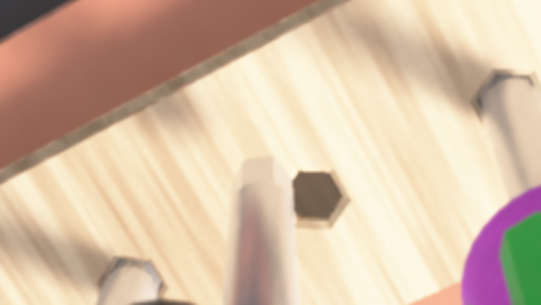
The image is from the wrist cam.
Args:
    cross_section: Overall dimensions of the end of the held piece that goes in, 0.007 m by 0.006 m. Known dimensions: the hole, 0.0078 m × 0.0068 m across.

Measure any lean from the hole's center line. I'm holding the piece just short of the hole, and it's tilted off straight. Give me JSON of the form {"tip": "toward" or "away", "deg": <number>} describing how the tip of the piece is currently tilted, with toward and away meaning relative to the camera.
{"tip": "away", "deg": 2.5}
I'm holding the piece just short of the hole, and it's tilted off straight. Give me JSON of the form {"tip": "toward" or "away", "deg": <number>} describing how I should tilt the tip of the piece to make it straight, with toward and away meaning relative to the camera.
{"tip": "toward", "deg": 2.5}
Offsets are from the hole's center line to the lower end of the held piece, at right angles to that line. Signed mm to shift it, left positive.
-6.4 mm
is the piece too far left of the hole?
yes
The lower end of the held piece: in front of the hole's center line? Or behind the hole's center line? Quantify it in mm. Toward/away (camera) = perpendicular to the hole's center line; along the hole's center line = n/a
5.0 mm in front
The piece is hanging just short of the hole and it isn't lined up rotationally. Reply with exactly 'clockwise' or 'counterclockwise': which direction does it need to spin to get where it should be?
clockwise
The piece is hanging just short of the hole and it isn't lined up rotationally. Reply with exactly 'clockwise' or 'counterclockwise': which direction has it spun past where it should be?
counterclockwise
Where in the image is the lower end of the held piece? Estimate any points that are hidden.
(261, 180)
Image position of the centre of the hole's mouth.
(312, 198)
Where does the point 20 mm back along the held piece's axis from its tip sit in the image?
(261, 246)
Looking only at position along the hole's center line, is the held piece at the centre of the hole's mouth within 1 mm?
No
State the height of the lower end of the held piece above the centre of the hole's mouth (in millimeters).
9.6
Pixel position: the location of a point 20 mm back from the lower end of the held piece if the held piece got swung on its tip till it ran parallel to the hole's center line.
(245, 251)
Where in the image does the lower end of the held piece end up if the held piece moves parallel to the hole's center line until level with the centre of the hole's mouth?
(268, 153)
